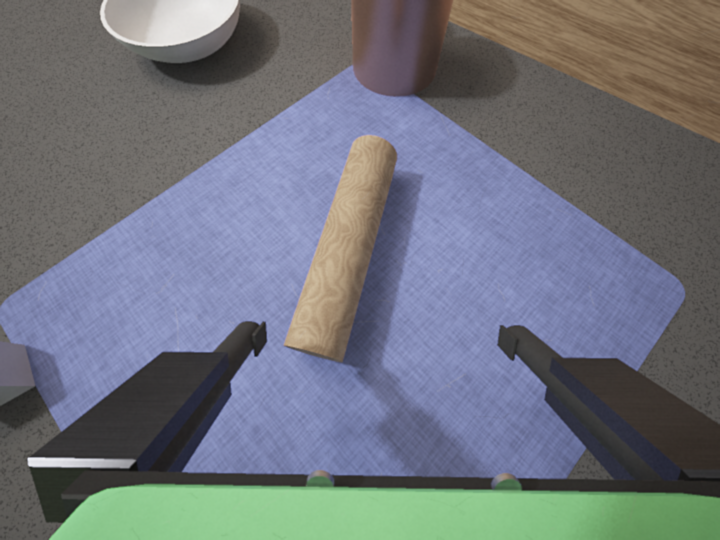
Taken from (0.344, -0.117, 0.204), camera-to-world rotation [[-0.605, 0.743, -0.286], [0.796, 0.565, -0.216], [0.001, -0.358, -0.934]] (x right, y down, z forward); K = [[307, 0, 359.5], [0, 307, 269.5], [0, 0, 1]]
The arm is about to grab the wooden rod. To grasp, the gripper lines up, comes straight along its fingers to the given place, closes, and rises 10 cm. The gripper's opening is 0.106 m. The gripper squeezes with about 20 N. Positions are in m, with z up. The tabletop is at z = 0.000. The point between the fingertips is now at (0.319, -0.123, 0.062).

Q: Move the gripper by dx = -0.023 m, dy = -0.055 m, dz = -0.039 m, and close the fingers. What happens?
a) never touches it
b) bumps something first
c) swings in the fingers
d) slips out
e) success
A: e
